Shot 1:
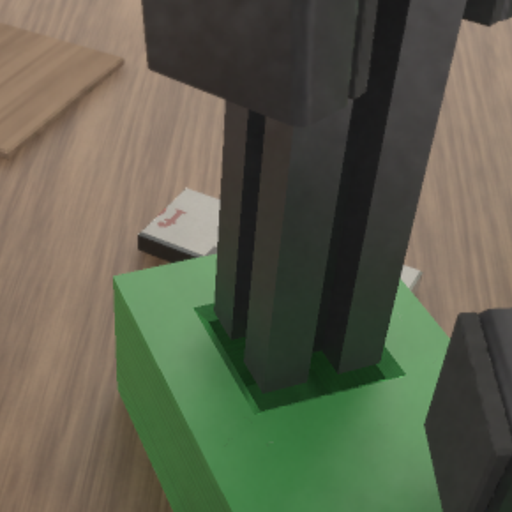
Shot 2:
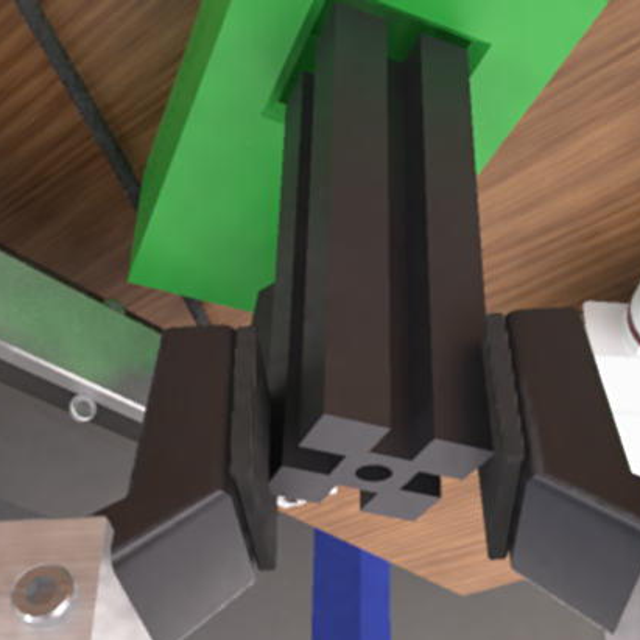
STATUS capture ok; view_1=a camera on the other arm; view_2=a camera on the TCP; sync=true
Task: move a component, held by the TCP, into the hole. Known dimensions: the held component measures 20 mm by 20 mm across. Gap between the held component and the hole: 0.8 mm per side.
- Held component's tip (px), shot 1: (294,336)
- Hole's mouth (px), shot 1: (296,340)
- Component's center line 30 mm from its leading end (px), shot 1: (317,174)
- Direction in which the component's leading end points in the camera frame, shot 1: [-0.01, 0.67, 0.74]
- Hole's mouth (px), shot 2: (371,81)
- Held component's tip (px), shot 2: (373,79)
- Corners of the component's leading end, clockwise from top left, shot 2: (336,0), (467,50), (405,146), (285,106)
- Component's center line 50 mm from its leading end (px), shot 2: (373,367)
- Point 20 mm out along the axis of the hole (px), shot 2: (372,184)
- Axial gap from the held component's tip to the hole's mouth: 0.2 mm
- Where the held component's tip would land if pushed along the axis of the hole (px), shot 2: (373,78)
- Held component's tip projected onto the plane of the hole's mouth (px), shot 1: (294,337)
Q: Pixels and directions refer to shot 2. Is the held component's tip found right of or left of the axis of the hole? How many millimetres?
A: Right, 0.3 mm
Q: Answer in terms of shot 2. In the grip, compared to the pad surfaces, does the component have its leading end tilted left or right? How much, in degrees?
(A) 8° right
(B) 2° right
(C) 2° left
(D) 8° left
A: B
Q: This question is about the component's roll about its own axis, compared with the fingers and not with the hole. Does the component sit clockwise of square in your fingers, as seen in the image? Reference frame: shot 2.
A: Yes
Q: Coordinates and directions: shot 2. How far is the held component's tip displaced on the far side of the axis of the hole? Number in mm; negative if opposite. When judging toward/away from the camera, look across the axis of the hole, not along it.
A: -0.6
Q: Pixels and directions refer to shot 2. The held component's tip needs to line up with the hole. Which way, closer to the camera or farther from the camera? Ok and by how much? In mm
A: Farther, 0.6 mm
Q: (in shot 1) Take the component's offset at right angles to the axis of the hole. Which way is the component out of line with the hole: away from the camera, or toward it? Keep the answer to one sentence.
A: It is out of line away from the camera.
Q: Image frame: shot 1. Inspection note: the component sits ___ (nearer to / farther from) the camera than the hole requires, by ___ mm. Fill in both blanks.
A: Farther from, 0.6 mm
